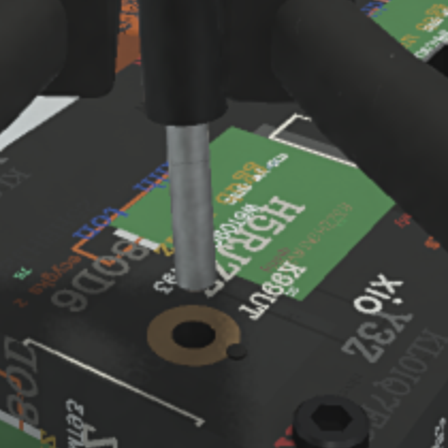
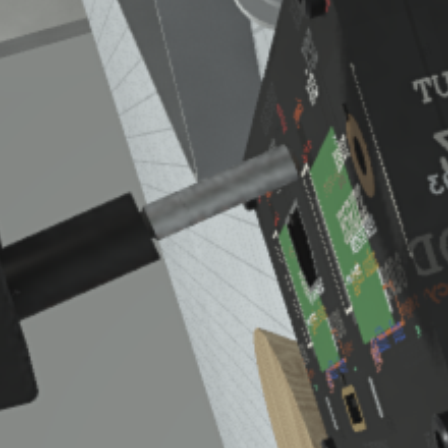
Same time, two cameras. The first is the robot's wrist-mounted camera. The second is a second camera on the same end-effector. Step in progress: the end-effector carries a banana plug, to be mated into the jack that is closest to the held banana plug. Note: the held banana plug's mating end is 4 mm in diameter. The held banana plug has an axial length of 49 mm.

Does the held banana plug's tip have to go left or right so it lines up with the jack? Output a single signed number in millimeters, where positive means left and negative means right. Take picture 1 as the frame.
0
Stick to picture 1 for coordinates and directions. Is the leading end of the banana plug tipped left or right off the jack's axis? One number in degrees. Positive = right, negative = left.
3
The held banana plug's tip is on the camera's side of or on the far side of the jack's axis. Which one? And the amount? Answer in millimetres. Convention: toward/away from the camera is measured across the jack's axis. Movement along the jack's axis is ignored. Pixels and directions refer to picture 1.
2 mm to the camera's side
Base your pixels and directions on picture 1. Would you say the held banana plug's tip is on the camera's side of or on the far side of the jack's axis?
camera's side
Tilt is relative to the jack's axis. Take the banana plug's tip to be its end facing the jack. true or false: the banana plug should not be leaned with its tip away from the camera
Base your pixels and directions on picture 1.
false
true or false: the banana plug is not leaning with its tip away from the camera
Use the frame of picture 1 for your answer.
true
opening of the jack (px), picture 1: (193, 334)
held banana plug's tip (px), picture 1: (196, 284)
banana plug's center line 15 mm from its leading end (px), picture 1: (187, 139)
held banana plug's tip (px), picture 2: (296, 159)
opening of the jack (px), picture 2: (360, 155)
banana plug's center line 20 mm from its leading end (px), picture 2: (129, 232)
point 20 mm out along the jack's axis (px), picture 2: (189, 207)
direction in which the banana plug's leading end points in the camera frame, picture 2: [0.91, -0.41, 0.04]
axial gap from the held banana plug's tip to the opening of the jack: 7 mm
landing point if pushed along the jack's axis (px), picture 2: (358, 141)
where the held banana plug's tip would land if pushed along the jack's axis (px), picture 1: (196, 348)
